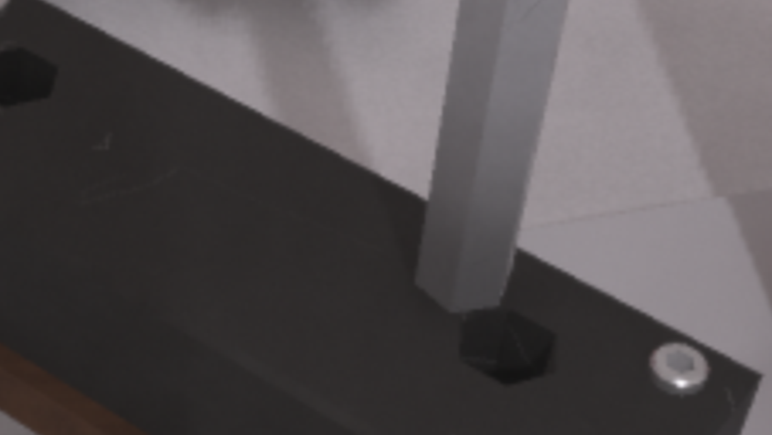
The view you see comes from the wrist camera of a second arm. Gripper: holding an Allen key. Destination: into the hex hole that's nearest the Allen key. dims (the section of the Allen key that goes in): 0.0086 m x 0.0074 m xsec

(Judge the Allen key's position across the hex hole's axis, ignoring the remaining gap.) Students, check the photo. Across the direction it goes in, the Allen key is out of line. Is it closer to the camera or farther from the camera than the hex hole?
Farther
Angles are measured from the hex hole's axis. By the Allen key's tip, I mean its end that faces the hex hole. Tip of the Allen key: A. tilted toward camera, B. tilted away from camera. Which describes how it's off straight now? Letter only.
B
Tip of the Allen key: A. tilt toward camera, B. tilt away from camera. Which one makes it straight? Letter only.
A
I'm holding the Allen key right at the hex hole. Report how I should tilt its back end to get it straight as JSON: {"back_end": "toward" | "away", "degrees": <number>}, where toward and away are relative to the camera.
{"back_end": "away", "degrees": 6}
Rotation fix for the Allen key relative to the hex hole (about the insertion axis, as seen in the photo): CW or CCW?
CCW
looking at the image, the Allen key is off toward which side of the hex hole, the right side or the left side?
the left side
